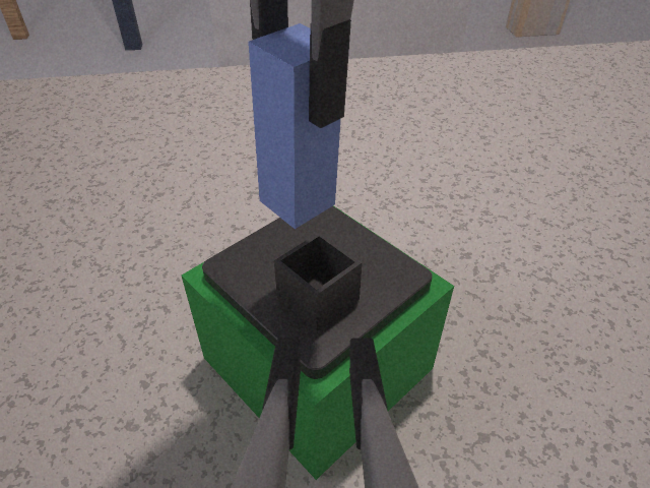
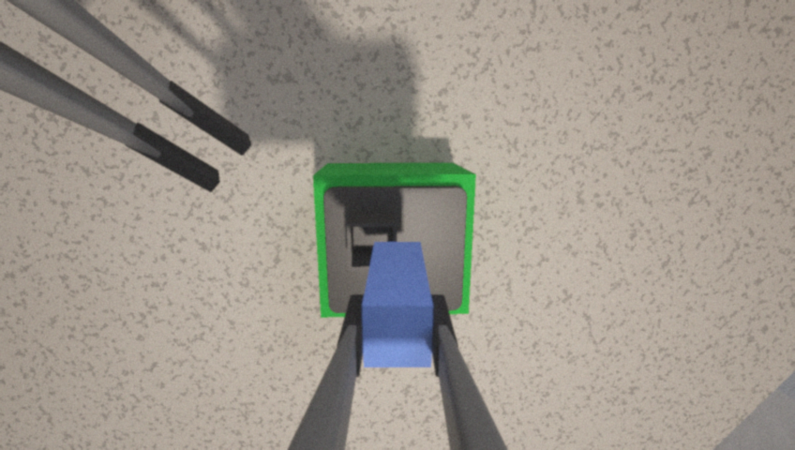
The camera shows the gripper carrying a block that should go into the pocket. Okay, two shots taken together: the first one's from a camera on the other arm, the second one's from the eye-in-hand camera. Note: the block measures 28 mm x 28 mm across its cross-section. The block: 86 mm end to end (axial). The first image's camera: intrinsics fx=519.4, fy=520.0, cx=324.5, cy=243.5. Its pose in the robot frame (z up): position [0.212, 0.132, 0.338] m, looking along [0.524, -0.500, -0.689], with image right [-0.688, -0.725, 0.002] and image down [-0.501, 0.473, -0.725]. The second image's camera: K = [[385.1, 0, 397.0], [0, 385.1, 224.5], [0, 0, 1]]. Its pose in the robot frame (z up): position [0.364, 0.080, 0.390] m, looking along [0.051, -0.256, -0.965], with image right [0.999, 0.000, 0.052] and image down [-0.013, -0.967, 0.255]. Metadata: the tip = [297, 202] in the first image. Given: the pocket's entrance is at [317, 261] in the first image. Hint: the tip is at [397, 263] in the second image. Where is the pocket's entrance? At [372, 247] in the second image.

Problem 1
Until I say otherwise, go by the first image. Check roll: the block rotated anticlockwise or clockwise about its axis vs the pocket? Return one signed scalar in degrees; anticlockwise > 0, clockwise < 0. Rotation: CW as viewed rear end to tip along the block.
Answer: 0
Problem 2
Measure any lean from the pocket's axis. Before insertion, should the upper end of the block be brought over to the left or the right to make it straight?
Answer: left
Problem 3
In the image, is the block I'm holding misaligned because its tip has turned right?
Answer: No
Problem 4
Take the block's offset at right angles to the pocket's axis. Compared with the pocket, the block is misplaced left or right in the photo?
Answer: Left
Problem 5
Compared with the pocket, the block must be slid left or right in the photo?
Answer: Right
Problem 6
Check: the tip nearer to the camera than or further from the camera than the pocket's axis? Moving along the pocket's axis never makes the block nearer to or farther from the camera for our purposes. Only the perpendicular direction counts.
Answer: further
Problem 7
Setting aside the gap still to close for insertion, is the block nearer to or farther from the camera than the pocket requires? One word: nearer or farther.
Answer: farther
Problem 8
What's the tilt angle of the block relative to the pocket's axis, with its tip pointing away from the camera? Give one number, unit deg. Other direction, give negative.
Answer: 2
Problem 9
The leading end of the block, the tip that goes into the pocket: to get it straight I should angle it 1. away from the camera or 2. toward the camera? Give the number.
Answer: 2
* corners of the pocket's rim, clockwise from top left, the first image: [280, 260], [319, 236], [355, 262], [316, 289]
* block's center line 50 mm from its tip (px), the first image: [297, 120]
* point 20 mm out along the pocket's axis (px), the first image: [317, 234]
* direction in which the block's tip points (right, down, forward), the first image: [-0.04, 0.70, 0.72]
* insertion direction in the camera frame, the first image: [0.00, 0.72, 0.69]
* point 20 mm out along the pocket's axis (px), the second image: [371, 256]
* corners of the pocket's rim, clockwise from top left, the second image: [350, 227], [393, 226], [393, 266], [351, 267]
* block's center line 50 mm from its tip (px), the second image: [397, 298]
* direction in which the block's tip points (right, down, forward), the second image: [0.00, -0.25, 0.97]
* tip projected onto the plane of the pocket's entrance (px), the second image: [395, 247]
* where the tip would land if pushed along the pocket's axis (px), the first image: [299, 246]
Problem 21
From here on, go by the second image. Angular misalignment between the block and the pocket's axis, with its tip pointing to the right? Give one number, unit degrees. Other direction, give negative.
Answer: 3
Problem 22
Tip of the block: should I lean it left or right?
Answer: Left.
